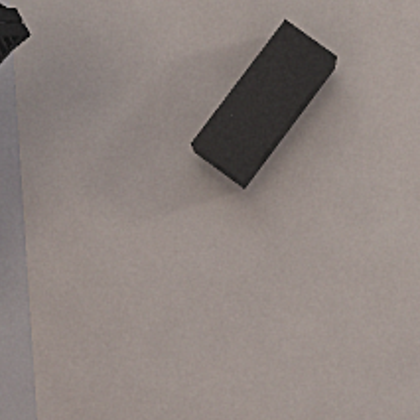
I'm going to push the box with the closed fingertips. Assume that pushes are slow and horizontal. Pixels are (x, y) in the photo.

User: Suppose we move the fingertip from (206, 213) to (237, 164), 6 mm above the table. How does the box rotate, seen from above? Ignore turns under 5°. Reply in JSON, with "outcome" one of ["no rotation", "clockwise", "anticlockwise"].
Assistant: {"outcome": "no rotation"}
